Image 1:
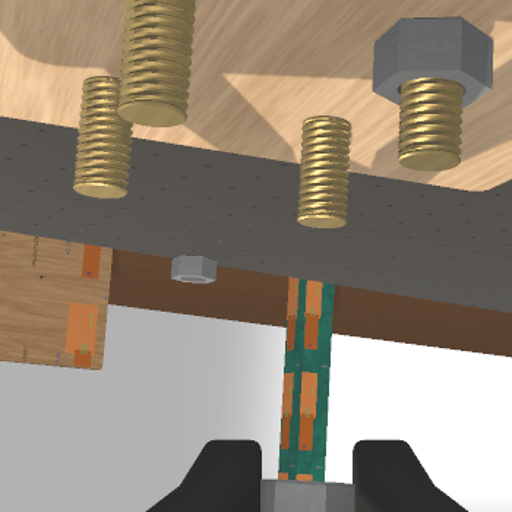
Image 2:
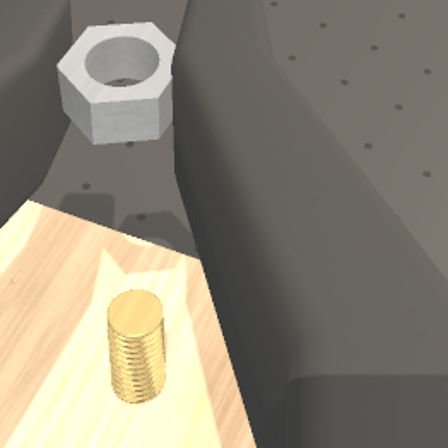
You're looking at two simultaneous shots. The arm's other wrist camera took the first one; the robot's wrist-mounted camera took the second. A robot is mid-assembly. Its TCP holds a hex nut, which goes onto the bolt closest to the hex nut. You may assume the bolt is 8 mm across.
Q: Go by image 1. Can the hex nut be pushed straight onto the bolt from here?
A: Yes. It's lined up and straight, so guide it straight on.
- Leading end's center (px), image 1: (308, 481)
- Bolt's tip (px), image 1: (321, 222)
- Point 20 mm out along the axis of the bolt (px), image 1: (315, 350)
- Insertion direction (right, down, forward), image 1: [0.05, -0.98, 0.17]
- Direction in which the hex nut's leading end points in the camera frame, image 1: [0.05, -0.98, 0.17]
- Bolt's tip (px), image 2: (134, 311)
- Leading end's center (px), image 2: (124, 103)
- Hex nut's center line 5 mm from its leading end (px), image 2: (122, 72)
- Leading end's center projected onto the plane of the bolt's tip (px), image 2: (135, 310)
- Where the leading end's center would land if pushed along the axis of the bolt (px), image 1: (321, 223)
